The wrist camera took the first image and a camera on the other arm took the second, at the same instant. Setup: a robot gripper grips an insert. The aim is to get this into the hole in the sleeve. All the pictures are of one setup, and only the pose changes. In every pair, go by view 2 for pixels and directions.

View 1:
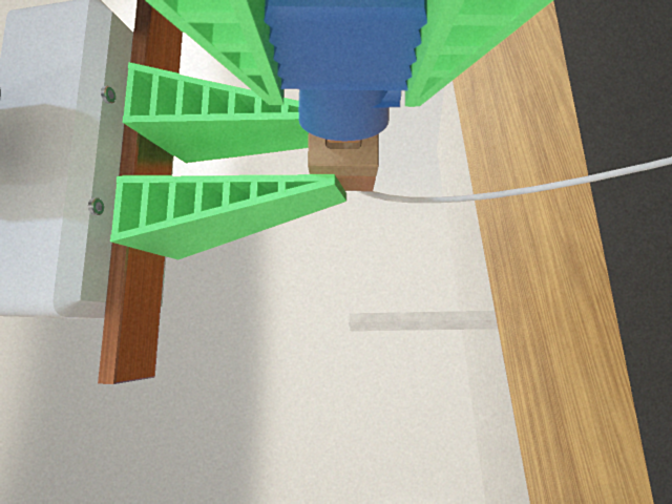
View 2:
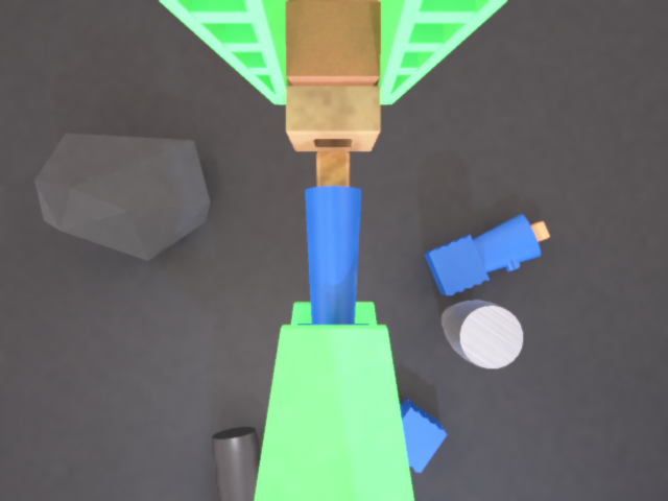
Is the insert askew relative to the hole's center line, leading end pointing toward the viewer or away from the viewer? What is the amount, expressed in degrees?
0 deg

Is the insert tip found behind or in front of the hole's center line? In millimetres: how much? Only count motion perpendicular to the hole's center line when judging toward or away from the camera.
0 mm

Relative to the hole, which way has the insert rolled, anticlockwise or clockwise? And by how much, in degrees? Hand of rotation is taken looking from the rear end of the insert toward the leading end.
0 deg

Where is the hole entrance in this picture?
[333, 143]

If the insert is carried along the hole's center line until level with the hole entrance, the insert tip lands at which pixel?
[333, 143]

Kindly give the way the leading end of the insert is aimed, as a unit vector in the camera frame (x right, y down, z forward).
[0.00, -1.00, -0.04]

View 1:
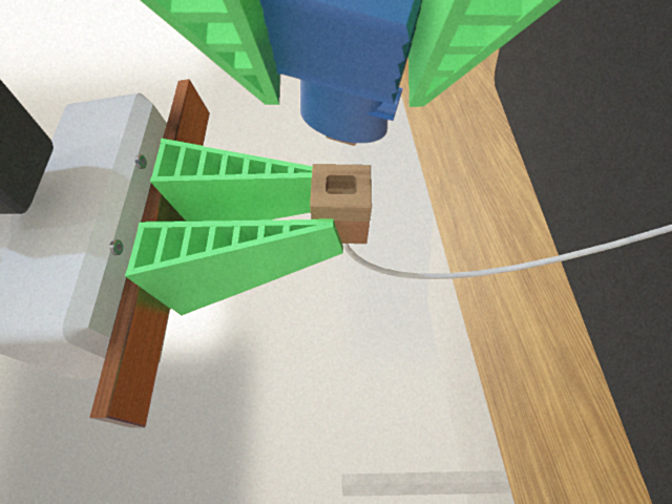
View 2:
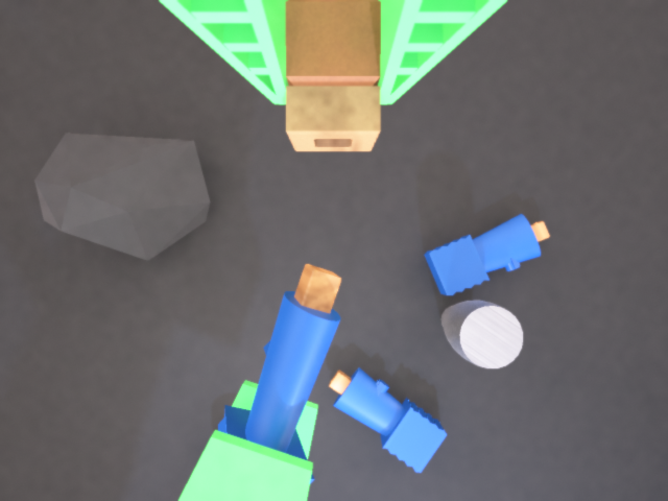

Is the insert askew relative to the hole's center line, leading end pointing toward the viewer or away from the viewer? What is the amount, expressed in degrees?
0 deg

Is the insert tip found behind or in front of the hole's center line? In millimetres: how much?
0 mm

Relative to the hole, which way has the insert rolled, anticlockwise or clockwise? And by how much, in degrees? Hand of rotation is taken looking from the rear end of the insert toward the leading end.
clockwise, 16 deg

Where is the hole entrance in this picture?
[333, 143]

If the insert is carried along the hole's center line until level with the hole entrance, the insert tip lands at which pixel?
[323, 143]

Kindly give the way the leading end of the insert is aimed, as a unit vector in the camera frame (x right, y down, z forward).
[0.33, -0.95, -0.03]

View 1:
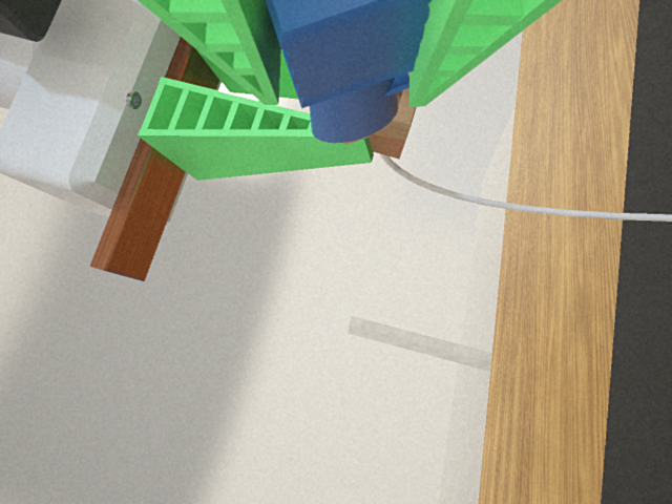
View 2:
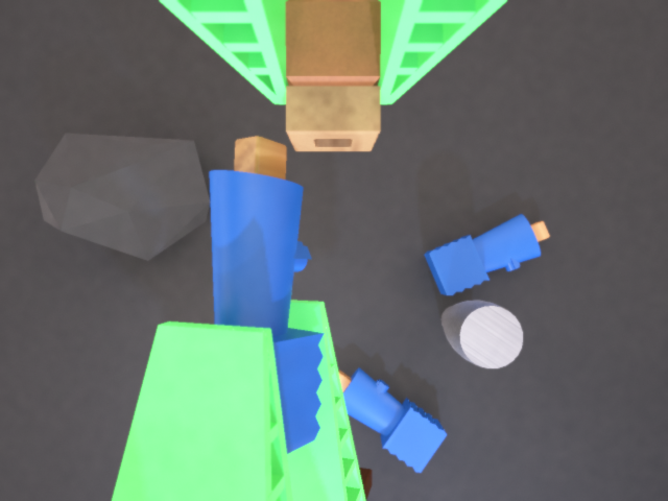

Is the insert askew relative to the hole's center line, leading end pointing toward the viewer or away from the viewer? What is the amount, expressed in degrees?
away, 3 deg

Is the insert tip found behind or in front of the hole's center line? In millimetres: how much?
in front, 3 mm

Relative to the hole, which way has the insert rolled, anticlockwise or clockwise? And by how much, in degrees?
anticlockwise, 34 deg

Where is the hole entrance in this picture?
[333, 143]

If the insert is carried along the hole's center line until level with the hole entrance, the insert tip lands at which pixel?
[261, 139]

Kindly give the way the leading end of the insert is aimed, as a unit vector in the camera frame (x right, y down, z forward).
[0.04, -1.00, 0.02]
